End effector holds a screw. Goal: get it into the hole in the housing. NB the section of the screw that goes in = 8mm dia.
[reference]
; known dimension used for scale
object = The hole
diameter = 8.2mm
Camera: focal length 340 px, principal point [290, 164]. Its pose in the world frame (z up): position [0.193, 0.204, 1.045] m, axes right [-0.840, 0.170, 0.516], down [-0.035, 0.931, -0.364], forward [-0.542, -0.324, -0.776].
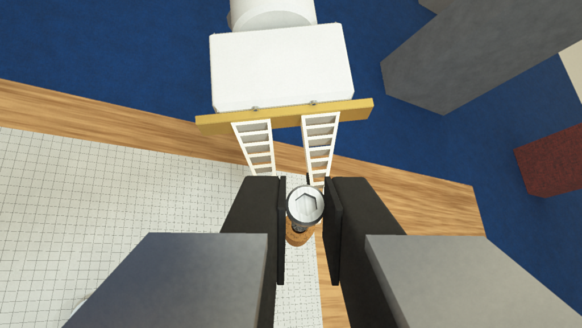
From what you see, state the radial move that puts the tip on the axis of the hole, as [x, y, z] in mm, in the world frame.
[-0.5, -1.2, 0.4]
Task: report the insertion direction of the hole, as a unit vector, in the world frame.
[-0.52, -0.05, -0.85]
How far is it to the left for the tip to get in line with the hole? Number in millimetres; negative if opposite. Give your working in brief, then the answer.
Tip at [300, 222], hole at [299, 225]
Gap along the axis ≈ 23.5 mm
Pushed straight in, it lands at [298, 228]
Its miss has a component of 0.8 px to the left
Scale that way ≈ 1.97 px/mm
Offset = 0.8 / 1.97 = 0.4 mm
So: -0.4
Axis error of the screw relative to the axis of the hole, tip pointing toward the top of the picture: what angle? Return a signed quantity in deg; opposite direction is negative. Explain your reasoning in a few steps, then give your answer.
Tip at [300, 222]
30 mm back along its center line: [303, 213]
If it were straight, that would be at [302, 213]
The difference has a component of 0.0 px toward the bottom of the picture
At about 2.82 px/mm, that's 0.0 / 2.82 = 0.0 mm
Its tail end leans asin(0.0 / 30) = 0° that way
So: 0
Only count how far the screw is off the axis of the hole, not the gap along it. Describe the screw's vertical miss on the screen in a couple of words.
Too far down
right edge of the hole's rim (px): [307, 225]
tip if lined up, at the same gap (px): [301, 219]
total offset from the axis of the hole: 1.4 mm
